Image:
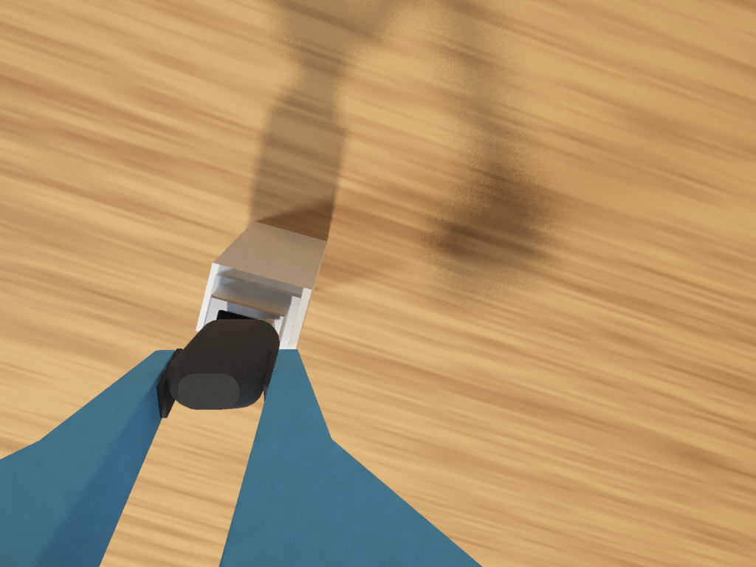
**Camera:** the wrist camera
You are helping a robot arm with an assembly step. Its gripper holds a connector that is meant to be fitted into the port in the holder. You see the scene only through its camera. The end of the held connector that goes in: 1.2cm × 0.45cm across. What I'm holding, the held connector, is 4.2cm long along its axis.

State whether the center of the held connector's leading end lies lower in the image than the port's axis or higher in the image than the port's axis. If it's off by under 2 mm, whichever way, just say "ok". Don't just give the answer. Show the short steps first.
Tip at (248, 328), port at (242, 326)
Gap along the axis ≈ 4.2 mm
Pushed straight in, it lands at (251, 324)
Its miss has a component of 2.2 px toward the top of the picture
Scale that way ≈ 4.22 px/mm
Offset = 2.2 / 4.22 = 0.5 mm
=> ok
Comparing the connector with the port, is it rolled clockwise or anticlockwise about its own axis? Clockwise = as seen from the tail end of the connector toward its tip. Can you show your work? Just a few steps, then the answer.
Across its tip, its midline runs from (221, 328) to (275, 328)
Matched to the port, that would run from (222, 321) to (274, 335)
So it's rolled about 16° anticlockwise
=> Anticlockwise
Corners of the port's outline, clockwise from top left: (218, 308), (272, 323), (266, 343), (213, 329)
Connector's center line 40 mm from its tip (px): (211, 387)
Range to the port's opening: 16.4 cm
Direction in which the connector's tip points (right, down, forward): [-0.03, -0.18, 0.98]
